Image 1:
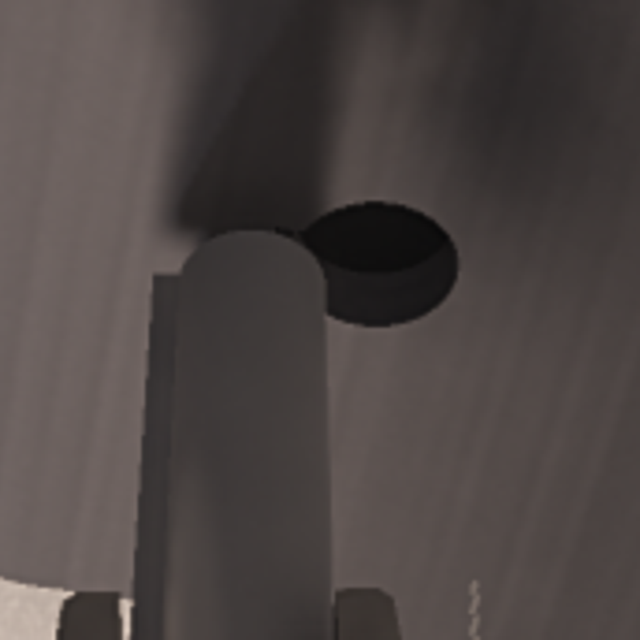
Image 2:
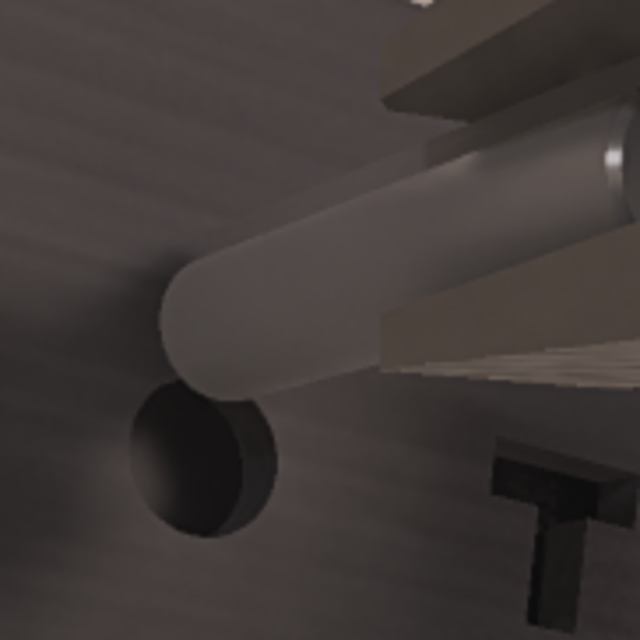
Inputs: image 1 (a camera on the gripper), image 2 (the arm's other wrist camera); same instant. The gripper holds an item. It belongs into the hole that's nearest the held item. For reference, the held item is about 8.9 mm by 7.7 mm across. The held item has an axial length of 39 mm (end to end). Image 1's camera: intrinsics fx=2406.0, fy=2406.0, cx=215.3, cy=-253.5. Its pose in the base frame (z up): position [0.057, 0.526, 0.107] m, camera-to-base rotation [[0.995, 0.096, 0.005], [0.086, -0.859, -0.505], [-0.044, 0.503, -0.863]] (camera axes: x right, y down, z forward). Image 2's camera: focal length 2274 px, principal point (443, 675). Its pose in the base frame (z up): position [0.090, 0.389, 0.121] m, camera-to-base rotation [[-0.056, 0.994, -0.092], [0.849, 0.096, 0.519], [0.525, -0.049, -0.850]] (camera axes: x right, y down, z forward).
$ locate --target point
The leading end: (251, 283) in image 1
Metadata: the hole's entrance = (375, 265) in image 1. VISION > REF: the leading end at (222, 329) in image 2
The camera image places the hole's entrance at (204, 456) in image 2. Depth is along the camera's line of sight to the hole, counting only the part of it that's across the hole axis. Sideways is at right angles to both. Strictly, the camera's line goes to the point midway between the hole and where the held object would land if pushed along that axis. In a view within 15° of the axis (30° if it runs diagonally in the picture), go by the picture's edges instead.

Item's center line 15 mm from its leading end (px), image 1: (248, 502)
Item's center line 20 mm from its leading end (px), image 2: (429, 262)
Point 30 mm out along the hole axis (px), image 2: (516, 362)
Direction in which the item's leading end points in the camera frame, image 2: [-0.55, 0.03, 0.84]
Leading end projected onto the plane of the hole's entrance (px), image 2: (207, 336)
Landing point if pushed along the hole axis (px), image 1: (252, 258)
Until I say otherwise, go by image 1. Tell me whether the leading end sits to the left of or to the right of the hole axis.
Left
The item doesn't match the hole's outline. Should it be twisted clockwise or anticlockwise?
clockwise
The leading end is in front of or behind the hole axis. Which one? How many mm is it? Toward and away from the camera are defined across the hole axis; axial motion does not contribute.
0 mm
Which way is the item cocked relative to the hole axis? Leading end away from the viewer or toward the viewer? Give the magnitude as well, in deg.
Away, 1 degree
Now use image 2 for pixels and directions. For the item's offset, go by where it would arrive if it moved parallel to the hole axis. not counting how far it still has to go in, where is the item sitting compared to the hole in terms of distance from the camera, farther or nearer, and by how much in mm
farther, 3 mm
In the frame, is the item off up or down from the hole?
up
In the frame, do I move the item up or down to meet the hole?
down
